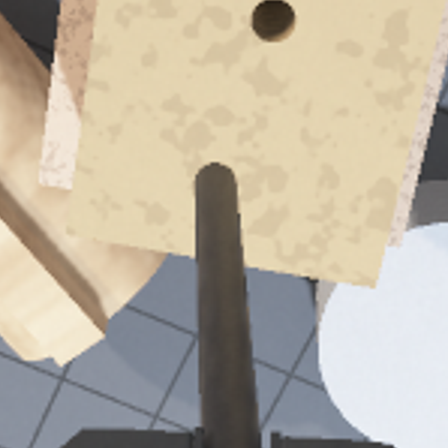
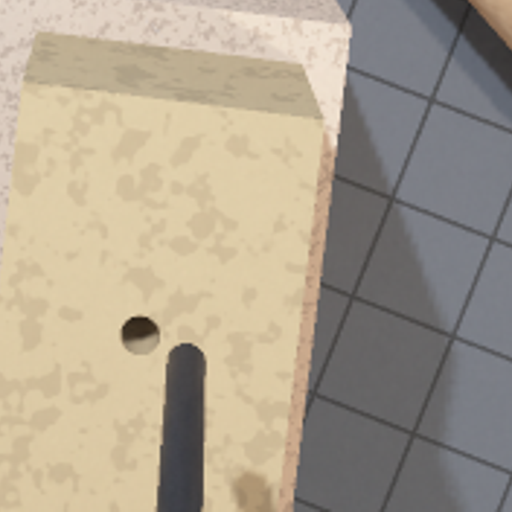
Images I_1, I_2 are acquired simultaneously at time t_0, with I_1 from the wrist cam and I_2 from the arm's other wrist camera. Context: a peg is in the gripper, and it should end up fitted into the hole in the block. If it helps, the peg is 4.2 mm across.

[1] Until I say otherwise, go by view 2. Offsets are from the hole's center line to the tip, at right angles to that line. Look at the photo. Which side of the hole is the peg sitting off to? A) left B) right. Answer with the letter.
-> B

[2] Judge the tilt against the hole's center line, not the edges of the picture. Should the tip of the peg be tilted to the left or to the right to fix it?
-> The tip should be tilted to the left.

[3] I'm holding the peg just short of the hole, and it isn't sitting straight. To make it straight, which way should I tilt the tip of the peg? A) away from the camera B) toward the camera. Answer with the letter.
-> A

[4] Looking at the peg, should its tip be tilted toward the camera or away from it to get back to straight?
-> away

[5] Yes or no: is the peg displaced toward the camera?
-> Yes

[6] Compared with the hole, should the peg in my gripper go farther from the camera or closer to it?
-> It should go farther from the camera.
